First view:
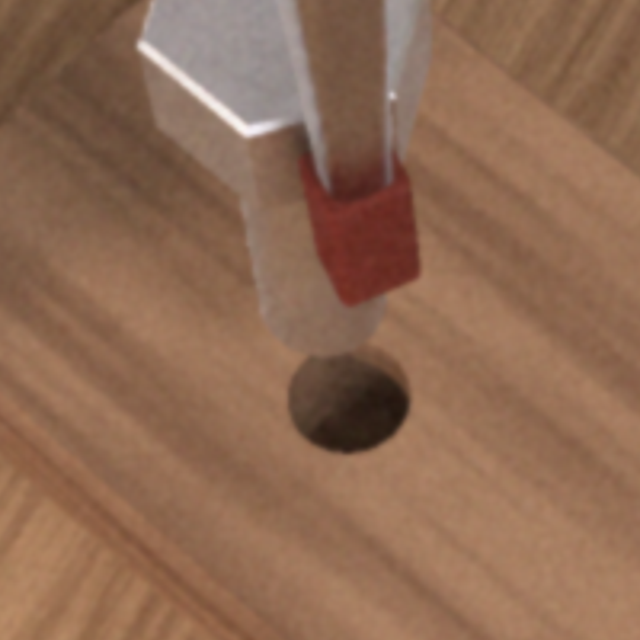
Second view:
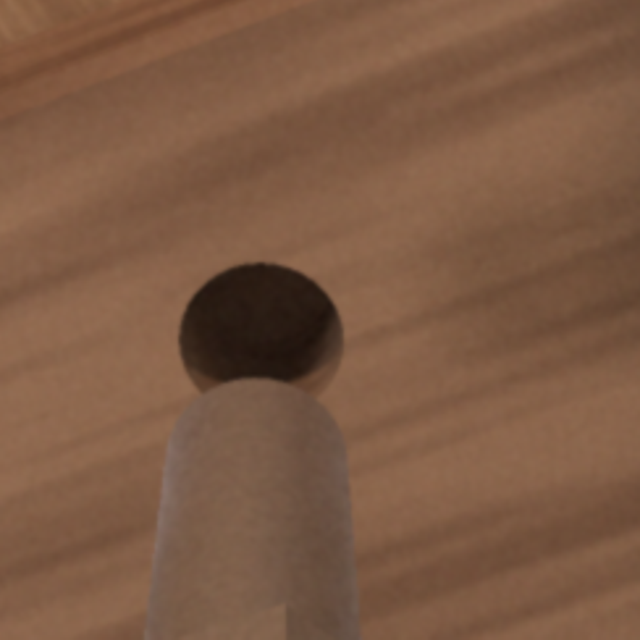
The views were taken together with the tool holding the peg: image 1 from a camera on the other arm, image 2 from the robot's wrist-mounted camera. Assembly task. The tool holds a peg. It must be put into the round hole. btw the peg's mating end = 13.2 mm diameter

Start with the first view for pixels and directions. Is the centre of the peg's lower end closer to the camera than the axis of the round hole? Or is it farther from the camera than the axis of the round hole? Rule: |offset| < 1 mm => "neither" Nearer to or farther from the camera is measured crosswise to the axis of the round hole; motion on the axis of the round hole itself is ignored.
neither

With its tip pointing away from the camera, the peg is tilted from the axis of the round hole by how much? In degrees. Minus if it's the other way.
0
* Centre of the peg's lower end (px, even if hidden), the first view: (324, 306)
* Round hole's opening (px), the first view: (349, 397)
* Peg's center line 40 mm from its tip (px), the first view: (292, 67)
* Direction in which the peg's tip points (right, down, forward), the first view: [-0.01, 0.29, 0.96]
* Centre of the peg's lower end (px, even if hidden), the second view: (256, 452)
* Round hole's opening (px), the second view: (261, 341)
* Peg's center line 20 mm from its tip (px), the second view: (253, 619)
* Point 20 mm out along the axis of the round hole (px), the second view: (259, 453)
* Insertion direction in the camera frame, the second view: [0.04, -0.18, 0.98]
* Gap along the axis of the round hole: 21 mm
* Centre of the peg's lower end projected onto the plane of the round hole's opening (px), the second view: (259, 332)
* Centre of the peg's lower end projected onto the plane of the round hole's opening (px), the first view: (344, 401)
